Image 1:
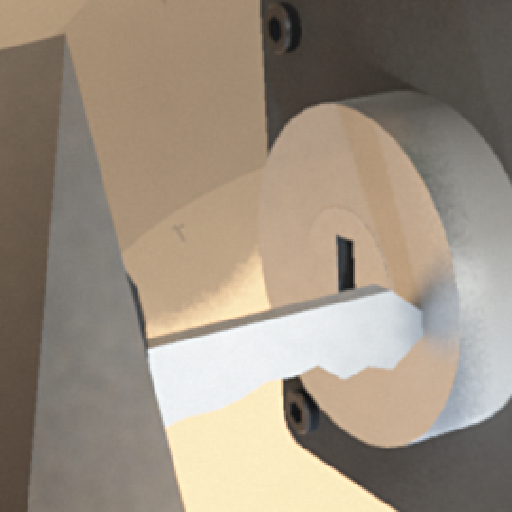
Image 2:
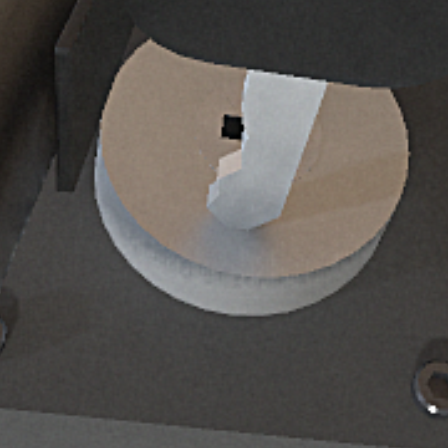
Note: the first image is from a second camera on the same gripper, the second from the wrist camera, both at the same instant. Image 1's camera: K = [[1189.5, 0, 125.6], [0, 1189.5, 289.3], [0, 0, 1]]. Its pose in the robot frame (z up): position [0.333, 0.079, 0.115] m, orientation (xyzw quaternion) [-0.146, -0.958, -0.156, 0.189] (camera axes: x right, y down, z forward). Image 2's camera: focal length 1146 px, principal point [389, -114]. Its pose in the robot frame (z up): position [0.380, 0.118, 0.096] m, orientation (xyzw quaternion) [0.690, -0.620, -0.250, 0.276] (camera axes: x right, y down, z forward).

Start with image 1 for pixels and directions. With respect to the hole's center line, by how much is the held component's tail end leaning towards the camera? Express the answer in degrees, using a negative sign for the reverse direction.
0

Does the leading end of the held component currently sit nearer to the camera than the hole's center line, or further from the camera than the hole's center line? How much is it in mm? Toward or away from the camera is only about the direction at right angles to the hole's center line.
Nearer, 8.7 mm

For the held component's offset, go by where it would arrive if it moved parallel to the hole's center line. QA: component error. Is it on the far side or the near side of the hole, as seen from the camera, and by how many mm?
Near side, 8.7 mm

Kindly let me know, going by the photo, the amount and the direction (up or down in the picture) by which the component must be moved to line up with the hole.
Up, 5.0 mm

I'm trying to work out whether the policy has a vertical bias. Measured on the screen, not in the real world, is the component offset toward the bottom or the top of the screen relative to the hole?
Bottom
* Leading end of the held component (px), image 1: [414, 320]
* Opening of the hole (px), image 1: [346, 277]
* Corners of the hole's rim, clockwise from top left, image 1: [336, 234], [353, 240], [356, 321], [339, 313]
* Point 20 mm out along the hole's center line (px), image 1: [146, 326]
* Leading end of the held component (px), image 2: [238, 218]
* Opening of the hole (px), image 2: [259, 131]
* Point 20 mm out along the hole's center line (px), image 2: [297, 6]
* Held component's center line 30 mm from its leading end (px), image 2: [301, 18]
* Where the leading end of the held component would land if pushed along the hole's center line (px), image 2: [238, 218]
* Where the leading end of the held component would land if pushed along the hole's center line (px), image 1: [415, 319]
